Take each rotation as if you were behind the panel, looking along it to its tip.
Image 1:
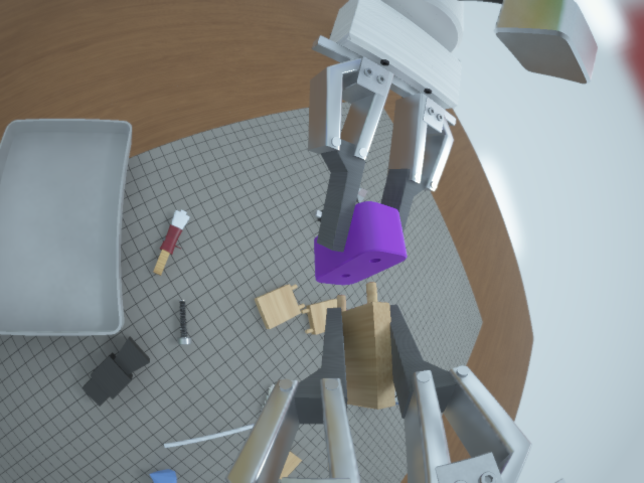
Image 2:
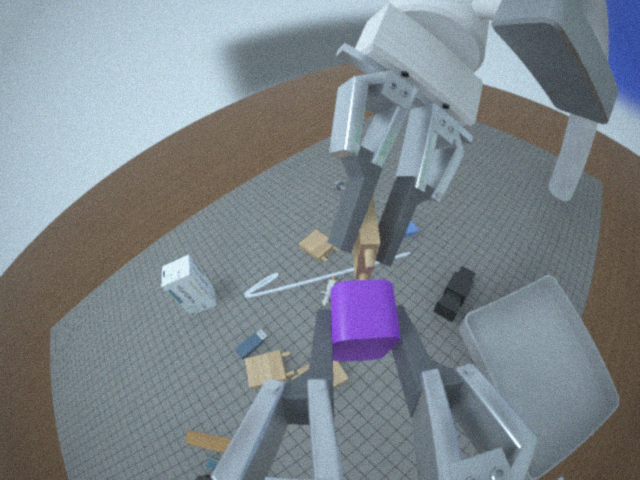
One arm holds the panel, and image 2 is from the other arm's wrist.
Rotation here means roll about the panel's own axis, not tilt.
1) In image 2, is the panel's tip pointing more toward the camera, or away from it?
toward
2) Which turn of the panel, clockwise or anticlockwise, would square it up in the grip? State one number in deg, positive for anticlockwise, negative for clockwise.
+31
